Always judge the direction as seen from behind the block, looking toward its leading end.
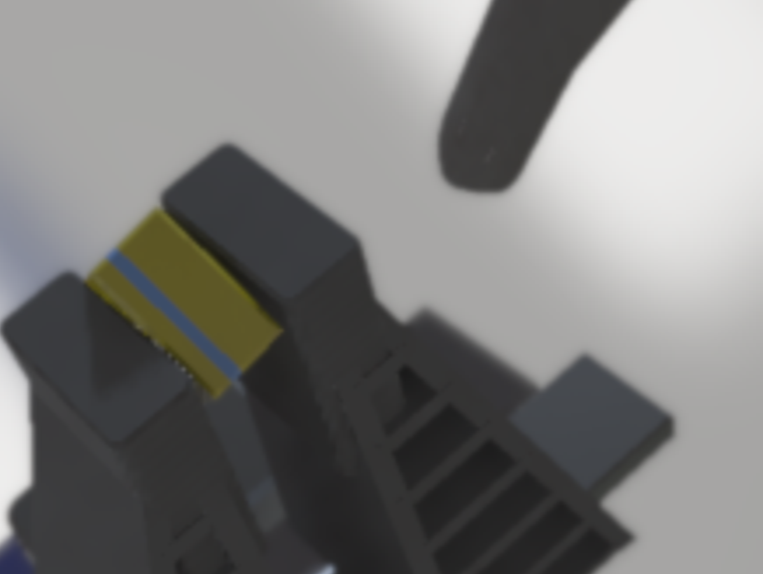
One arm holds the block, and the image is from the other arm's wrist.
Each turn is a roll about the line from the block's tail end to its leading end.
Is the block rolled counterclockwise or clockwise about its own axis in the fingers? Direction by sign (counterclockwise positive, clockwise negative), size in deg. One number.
-6
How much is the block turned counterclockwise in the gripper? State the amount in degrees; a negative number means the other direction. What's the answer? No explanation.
-6
